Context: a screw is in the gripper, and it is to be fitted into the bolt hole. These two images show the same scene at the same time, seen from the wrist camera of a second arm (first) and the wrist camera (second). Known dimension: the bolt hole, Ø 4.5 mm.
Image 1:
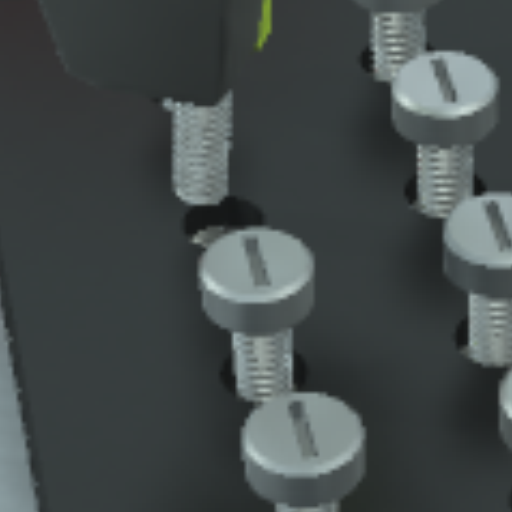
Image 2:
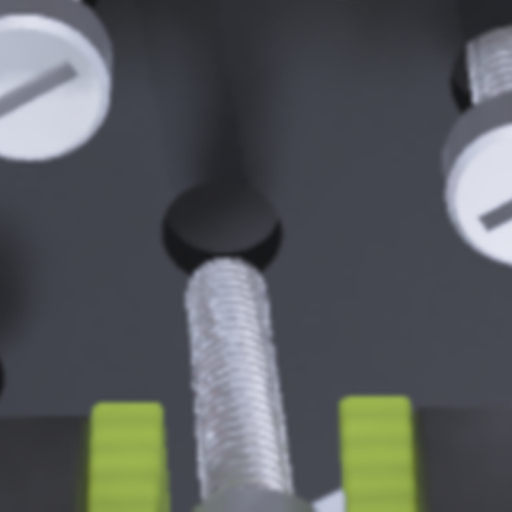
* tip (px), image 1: (201, 188)
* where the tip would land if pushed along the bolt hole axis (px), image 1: (204, 220)
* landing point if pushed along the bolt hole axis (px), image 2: (226, 257)
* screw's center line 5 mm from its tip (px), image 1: (201, 120)
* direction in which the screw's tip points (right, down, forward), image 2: [0.02, -0.28, 0.96]
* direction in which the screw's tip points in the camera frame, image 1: [-0.09, 0.62, 0.78]
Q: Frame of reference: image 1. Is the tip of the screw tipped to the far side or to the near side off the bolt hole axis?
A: far side
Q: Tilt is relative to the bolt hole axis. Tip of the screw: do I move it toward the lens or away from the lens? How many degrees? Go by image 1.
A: Toward the lens, 5°
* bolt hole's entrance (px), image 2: (221, 232)
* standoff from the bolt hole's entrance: 2.3 mm
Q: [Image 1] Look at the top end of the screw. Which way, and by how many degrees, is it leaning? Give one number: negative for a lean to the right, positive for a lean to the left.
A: -4°
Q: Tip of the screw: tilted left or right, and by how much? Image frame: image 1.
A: Left by 4°
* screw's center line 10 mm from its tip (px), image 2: (241, 440)
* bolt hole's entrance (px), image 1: (223, 222)
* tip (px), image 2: (226, 292)
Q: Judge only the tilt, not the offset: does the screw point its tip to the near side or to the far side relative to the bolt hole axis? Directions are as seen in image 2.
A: far side
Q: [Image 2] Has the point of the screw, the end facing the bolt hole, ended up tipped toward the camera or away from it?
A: Away from it
